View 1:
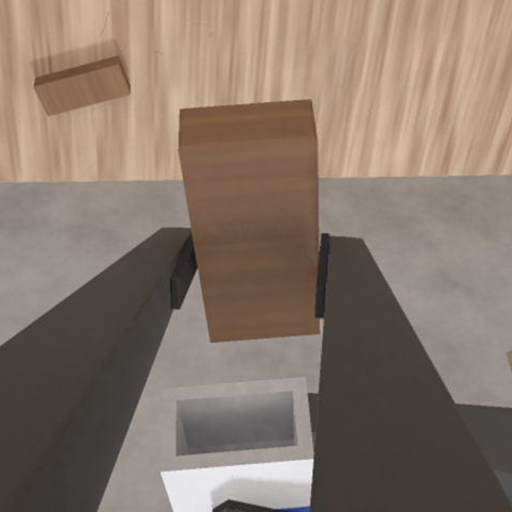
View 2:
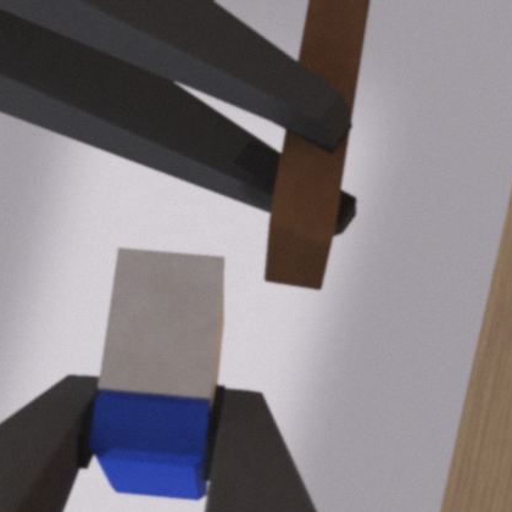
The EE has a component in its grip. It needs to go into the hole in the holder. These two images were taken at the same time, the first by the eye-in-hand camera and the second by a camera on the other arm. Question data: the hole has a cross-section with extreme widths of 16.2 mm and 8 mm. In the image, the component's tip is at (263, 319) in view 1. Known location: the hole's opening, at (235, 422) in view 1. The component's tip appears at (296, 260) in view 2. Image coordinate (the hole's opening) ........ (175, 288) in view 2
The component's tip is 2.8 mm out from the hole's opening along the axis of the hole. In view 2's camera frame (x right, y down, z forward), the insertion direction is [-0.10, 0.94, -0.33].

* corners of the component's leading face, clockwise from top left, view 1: (210, 303), (315, 294), (320, 335), (210, 344)
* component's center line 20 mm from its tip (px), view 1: (255, 224)
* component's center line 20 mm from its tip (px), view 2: (320, 117)
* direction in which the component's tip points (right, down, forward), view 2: [-0.18, 0.93, -0.33]
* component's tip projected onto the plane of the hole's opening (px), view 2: (294, 281)
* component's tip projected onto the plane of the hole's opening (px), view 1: (264, 329)

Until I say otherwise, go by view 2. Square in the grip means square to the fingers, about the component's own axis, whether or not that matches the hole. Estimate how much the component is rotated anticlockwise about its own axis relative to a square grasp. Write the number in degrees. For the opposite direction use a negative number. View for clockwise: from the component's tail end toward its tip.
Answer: 9

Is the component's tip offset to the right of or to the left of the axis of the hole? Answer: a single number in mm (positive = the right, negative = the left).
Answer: 14

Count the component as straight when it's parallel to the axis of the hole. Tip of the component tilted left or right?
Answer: Left

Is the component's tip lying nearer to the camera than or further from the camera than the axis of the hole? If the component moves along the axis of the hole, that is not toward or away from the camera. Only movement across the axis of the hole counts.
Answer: nearer

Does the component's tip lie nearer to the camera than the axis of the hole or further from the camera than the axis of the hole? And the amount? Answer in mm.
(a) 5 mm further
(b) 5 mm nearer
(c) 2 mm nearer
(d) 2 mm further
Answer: b
